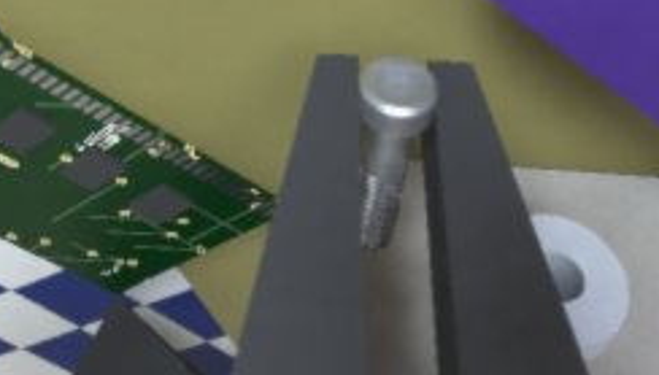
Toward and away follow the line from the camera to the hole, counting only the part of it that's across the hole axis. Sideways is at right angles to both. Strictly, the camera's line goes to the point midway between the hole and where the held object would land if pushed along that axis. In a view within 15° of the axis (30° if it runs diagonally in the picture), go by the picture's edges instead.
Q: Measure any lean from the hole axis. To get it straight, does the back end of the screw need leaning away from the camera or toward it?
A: Toward the camera
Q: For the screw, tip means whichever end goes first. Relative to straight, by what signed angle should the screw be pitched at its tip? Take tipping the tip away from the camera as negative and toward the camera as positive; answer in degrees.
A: -3°
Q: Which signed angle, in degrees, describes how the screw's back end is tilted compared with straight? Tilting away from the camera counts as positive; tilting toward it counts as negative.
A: +3°
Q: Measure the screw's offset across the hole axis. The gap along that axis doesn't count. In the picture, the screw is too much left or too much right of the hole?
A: Too much left
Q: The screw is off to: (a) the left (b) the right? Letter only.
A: a
